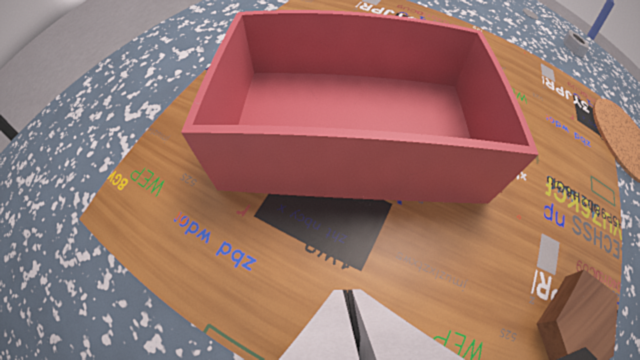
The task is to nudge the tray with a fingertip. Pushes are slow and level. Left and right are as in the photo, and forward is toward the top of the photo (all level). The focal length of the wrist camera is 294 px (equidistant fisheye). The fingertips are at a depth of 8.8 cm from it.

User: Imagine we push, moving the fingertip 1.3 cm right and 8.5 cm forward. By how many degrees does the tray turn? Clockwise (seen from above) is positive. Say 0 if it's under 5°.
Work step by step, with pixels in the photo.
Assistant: The push goes from (346, 305) to (366, 103).
In the photo, it goes mostly up.
The center of mass is at (361, 105). Projected to the push's height, it's at (366, 74).
The push's line passes through the center of mass.
Pushing up, through the center of mass, slides it with almost no turn.
Answer: 0
